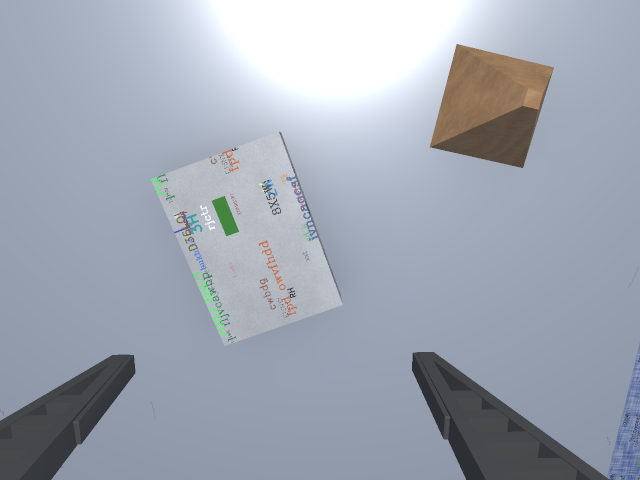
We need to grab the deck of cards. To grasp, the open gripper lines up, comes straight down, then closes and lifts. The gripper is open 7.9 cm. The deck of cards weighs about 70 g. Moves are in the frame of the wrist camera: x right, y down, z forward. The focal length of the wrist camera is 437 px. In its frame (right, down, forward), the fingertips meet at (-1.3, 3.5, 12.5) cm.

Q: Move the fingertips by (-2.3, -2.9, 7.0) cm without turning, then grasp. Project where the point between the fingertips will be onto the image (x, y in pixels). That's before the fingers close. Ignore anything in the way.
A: (238, 252)

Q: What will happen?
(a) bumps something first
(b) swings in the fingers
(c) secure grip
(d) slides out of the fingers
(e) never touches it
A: e

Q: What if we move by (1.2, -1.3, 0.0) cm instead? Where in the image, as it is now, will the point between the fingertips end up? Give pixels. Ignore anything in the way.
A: (316, 316)

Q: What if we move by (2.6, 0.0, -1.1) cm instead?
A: (371, 374)

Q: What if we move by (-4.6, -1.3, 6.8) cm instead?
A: (186, 290)

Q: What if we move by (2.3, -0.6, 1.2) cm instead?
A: (350, 332)

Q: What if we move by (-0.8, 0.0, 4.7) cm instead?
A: (266, 328)

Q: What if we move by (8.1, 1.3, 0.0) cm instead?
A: (556, 407)
